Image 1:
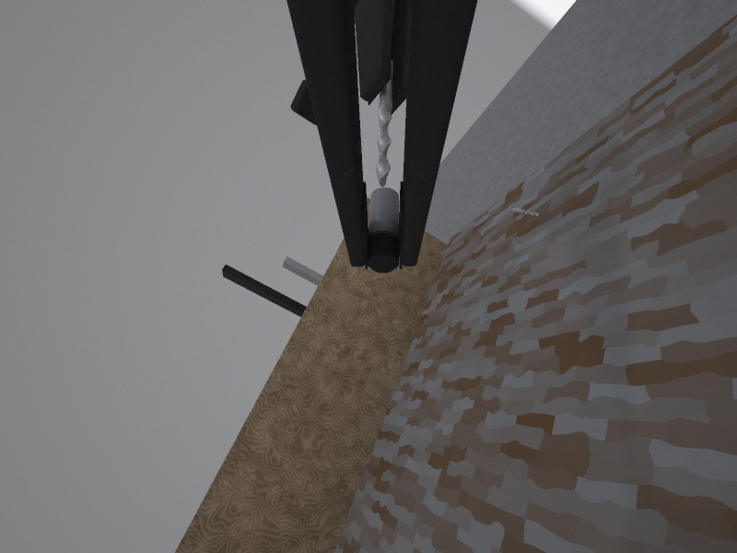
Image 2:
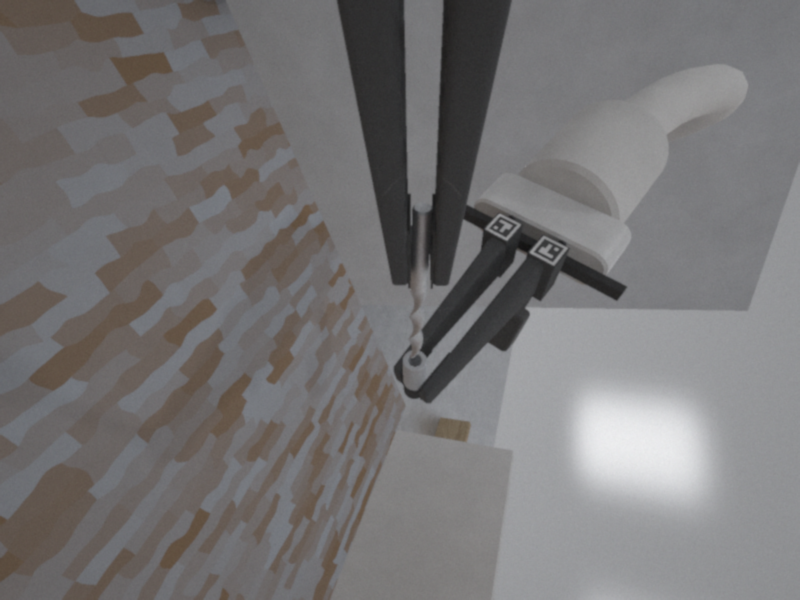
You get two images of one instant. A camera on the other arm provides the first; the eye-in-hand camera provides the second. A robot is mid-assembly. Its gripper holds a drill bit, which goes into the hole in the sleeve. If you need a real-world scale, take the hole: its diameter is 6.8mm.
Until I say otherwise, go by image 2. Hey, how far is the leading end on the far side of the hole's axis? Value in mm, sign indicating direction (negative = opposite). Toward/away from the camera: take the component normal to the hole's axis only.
-1.6
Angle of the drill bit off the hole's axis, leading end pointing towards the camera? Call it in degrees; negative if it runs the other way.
2
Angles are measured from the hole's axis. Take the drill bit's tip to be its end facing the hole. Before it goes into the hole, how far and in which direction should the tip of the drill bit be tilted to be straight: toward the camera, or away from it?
2° away from the camera
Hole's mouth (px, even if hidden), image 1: (384, 196)
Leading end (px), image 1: (382, 181)
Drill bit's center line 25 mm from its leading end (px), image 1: (384, 139)
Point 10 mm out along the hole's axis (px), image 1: (385, 178)
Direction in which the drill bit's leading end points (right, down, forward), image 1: [-0.05, 0.90, -0.44]
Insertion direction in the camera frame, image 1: [-0.04, 0.88, -0.48]
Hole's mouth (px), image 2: (414, 360)
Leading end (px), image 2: (414, 353)
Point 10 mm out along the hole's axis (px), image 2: (415, 349)
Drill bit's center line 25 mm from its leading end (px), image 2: (416, 319)
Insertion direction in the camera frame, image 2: [0.02, 0.63, 0.78]
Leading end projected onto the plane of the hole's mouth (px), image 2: (414, 363)
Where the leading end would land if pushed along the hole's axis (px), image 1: (382, 198)
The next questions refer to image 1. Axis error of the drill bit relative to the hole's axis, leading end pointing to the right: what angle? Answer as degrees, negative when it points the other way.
0
